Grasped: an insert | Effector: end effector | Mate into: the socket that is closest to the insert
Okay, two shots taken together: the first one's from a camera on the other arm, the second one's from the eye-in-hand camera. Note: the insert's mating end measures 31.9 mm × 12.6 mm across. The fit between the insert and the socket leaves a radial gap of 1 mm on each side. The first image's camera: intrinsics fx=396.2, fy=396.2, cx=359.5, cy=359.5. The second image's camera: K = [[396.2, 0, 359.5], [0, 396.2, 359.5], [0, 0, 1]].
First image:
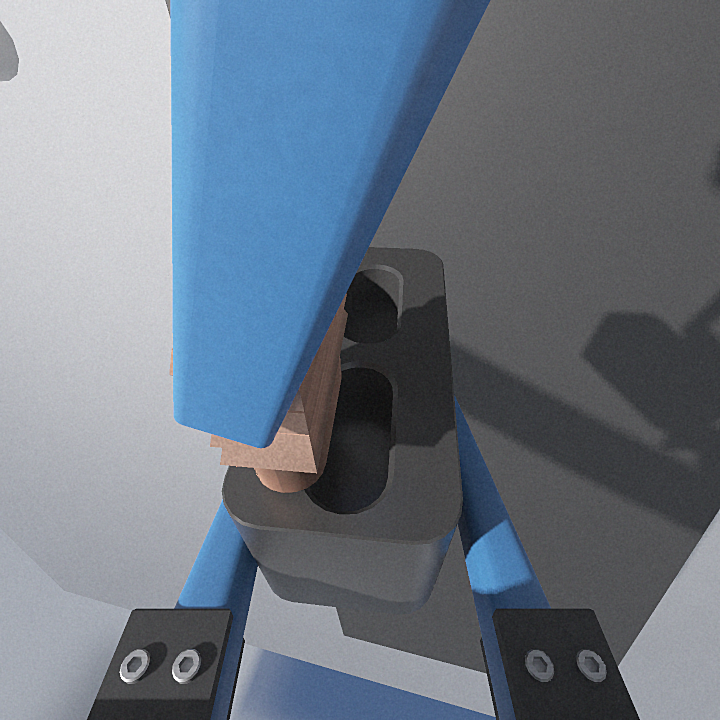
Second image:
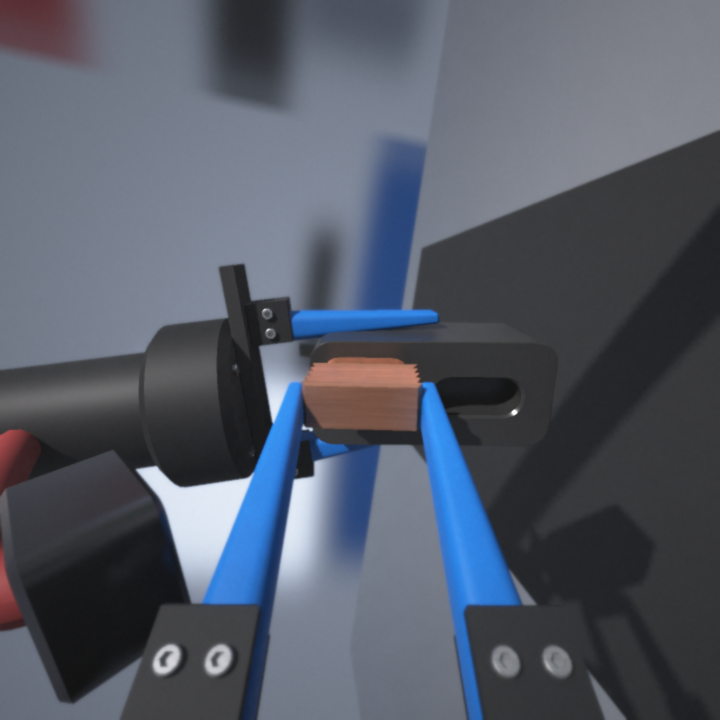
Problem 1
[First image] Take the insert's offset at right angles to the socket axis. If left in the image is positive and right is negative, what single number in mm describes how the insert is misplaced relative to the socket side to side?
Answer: +9.6 mm
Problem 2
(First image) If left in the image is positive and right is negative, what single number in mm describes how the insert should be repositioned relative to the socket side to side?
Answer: -9.6 mm
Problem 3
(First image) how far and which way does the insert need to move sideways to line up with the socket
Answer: 9.6 mm right
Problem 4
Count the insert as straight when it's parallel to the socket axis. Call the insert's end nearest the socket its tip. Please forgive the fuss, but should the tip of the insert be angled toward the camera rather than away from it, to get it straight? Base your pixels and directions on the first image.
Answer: Yes
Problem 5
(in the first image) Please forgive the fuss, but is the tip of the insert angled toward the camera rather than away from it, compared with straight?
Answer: No
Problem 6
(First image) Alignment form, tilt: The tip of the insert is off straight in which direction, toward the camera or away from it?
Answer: The tip is off straight by 2° away from the camera.
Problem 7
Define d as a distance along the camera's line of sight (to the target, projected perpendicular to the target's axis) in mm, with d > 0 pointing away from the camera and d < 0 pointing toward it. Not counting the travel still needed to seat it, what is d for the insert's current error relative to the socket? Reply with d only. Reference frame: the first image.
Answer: 2.3
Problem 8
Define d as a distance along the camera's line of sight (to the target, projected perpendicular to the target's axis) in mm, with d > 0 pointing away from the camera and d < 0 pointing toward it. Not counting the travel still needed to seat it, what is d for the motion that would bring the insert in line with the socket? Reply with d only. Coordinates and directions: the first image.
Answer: -2.3
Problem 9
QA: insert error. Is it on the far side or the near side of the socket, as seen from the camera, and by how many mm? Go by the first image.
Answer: Far side, 2.3 mm
